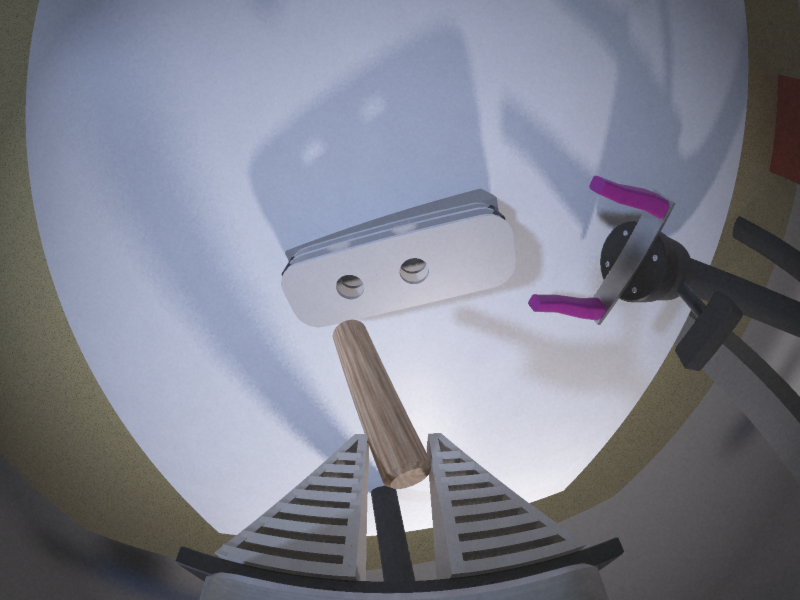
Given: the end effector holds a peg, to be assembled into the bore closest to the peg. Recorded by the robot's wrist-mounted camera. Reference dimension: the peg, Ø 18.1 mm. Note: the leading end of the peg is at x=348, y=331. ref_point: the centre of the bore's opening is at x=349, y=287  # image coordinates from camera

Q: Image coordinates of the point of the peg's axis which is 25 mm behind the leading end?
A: x=361, y=363
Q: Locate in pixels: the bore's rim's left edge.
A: x=336, y=284
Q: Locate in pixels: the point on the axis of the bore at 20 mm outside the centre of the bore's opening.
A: x=346, y=305
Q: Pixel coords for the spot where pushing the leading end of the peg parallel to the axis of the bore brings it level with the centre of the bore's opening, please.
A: x=356, y=288
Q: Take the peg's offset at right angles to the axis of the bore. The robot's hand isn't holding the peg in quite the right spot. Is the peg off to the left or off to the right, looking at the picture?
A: It's off to the right.
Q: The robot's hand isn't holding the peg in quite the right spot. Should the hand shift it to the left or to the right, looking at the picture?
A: It should shift it to the left.
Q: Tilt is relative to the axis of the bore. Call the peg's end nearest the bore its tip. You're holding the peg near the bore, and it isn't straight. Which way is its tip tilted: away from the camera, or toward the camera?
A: away
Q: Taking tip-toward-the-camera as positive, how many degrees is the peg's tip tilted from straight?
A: -6 degrees
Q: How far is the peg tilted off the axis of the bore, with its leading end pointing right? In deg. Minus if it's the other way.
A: -18
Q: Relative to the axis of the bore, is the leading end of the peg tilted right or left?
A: left
